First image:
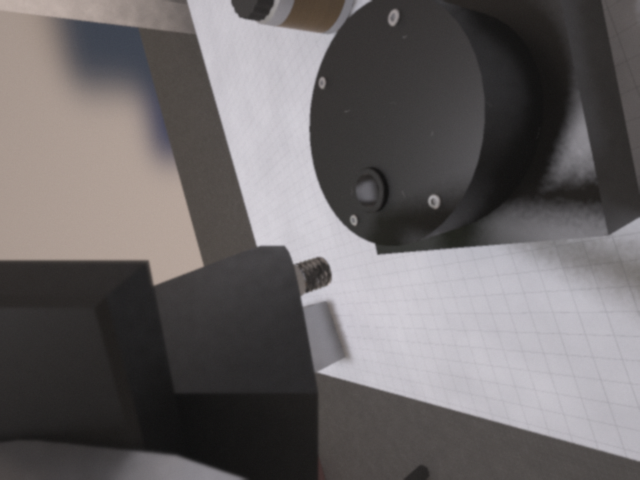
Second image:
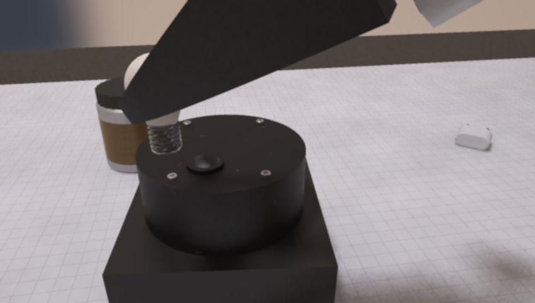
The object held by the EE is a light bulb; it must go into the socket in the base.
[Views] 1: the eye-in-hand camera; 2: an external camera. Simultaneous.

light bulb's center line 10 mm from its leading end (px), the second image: (163, 127)
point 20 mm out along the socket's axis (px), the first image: (331, 197)
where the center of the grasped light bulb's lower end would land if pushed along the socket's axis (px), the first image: (363, 258)
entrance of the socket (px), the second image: (205, 160)
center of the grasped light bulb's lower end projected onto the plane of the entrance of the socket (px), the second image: (172, 192)

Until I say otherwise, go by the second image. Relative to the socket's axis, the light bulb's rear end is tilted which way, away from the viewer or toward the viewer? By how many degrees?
0°
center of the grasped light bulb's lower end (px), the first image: (323, 270)

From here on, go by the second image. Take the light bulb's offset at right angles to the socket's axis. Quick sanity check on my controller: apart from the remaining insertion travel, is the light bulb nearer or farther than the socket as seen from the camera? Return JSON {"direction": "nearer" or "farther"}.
{"direction": "nearer"}
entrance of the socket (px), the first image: (367, 190)
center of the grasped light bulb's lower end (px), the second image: (167, 147)
